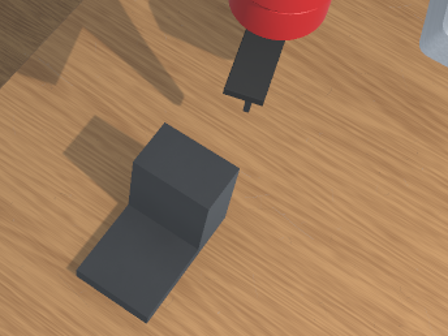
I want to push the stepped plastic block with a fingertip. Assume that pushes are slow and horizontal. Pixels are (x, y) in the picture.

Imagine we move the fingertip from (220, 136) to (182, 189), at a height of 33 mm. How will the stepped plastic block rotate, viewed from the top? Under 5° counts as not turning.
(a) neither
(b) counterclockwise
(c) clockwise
a
